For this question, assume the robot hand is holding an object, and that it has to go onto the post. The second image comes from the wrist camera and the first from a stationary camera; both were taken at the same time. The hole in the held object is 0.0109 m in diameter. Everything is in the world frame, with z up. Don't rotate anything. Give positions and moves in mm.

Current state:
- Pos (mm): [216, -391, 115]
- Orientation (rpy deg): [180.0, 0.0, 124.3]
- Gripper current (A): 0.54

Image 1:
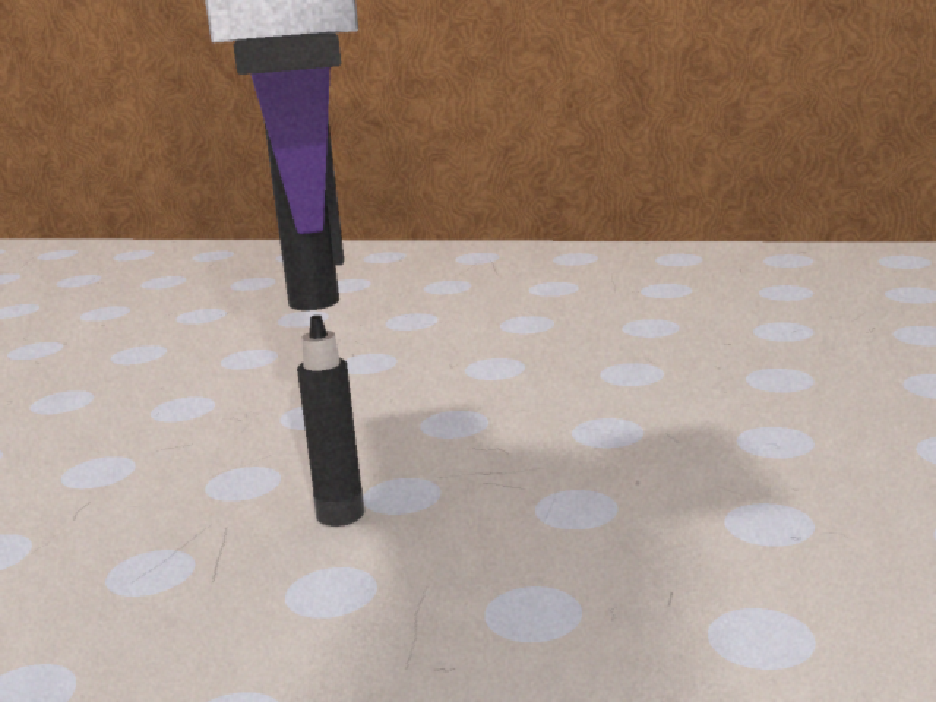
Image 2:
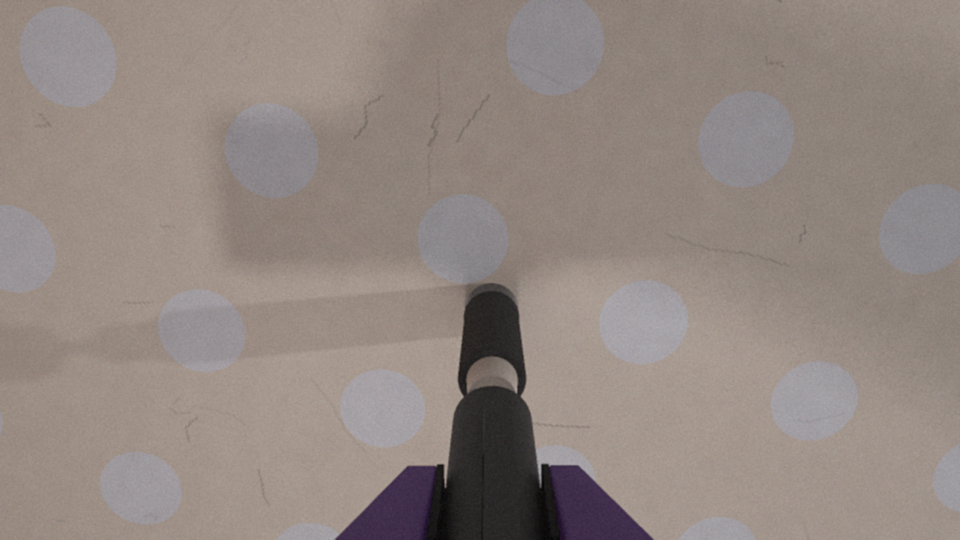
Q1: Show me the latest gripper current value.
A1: 0.54 A
